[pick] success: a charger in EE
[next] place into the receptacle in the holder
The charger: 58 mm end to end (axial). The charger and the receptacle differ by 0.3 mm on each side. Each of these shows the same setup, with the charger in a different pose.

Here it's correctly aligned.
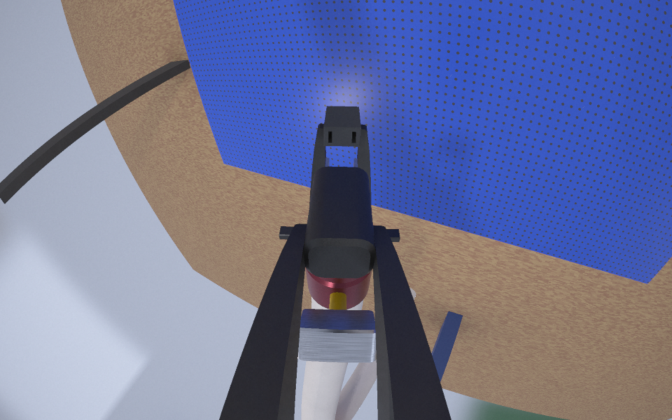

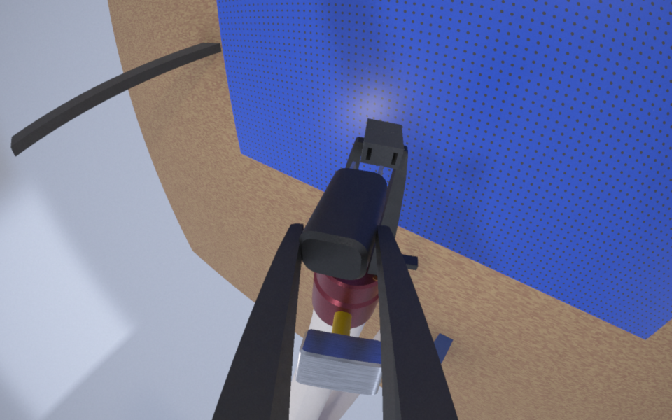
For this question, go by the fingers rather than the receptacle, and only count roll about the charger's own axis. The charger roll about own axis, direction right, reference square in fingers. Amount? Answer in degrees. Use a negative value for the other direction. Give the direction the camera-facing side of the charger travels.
0
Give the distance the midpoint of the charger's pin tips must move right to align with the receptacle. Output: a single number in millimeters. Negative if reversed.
+6.2
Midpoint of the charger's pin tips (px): [367, 169]
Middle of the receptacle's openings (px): [381, 156]
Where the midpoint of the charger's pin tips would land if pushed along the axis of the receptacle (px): [369, 157]
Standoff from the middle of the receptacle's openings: 10.5 mm

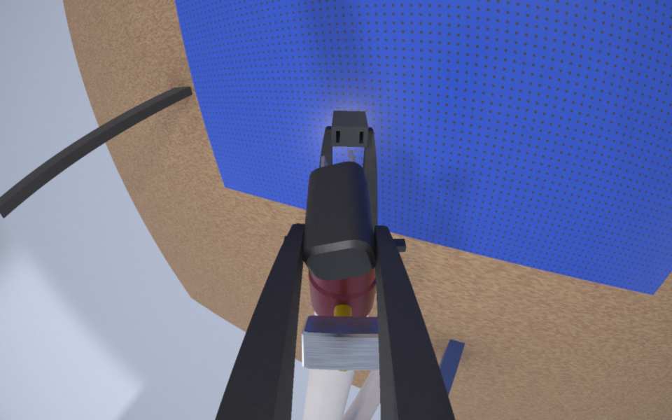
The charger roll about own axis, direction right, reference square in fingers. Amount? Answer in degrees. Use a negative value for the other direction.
-17
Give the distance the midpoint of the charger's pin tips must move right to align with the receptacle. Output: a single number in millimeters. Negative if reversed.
+5.6
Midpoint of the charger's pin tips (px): [338, 157]
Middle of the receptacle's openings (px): [349, 137]
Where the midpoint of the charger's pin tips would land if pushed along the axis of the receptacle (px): [339, 135]
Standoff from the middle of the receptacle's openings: 28.6 mm
